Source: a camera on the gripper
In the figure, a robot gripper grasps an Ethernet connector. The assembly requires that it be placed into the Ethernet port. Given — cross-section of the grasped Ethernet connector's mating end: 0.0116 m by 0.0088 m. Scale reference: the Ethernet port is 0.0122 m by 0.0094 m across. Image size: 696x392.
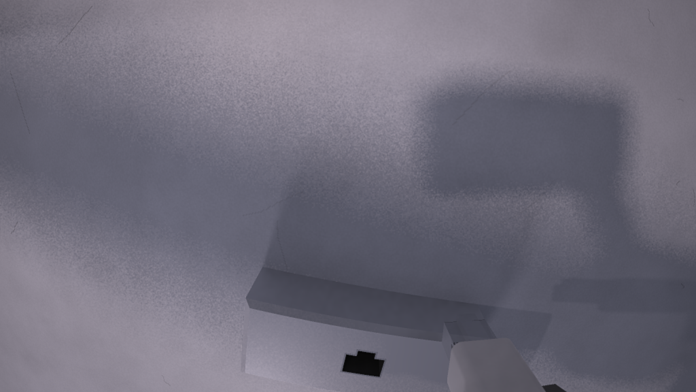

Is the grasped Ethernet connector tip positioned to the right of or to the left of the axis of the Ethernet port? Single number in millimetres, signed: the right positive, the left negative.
+30.4

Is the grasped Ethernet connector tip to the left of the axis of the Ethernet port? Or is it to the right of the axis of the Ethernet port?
right

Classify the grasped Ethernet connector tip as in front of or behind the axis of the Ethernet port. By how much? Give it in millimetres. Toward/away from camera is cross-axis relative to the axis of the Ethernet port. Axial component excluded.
in front, 14.7 mm

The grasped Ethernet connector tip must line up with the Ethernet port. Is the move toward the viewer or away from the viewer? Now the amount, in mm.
away, 14.7 mm

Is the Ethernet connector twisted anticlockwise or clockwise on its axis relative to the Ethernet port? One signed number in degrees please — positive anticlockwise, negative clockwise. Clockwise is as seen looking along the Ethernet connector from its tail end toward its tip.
+10.9

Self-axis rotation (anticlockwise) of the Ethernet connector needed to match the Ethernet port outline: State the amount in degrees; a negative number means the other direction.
-10.9

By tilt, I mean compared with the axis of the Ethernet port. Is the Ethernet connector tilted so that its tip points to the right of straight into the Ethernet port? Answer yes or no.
no

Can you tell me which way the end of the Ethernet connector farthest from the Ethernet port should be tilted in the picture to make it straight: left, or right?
Left

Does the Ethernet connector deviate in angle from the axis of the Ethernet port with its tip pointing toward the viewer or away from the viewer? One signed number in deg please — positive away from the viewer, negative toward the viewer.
+3.4
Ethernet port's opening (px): [363, 365]
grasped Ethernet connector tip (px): [463, 330]
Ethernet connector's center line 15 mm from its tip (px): [478, 361]
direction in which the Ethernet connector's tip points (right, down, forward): [0.00, -0.20, 0.98]
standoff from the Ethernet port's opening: 10.2 mm
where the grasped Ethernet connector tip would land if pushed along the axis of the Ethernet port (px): [455, 311]
